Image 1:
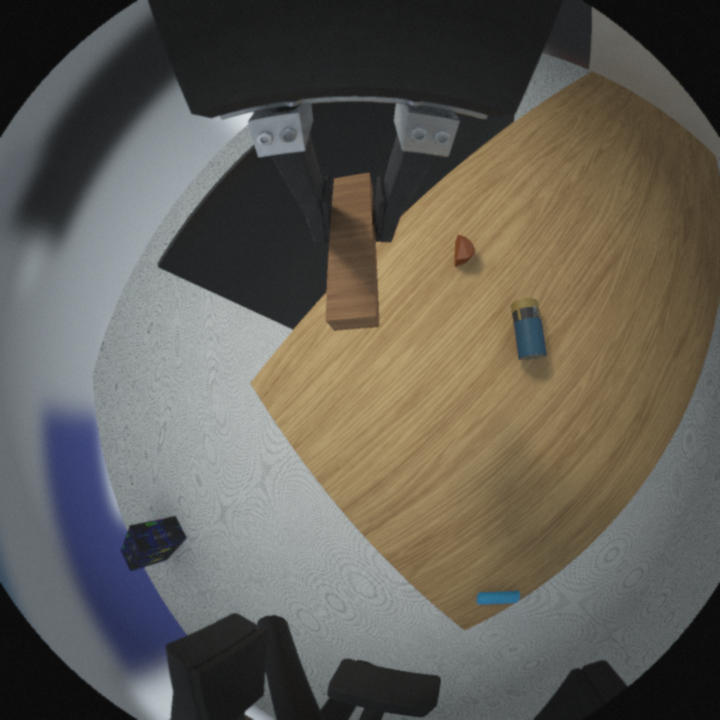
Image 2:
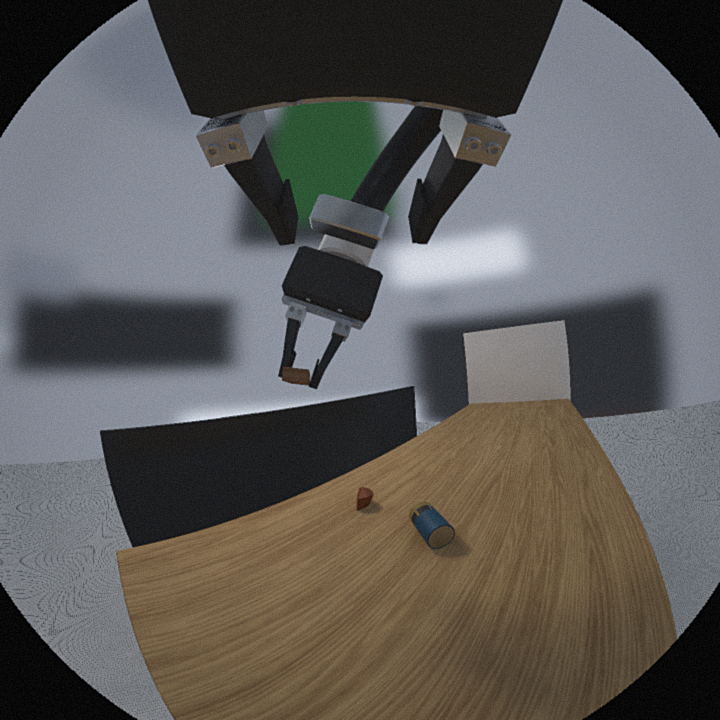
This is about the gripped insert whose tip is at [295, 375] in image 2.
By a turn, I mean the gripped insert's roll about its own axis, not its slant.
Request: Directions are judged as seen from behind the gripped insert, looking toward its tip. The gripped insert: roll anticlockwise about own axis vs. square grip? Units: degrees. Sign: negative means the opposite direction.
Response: -12.3
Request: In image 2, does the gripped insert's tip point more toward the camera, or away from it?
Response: toward
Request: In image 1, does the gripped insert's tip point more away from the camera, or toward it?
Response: toward
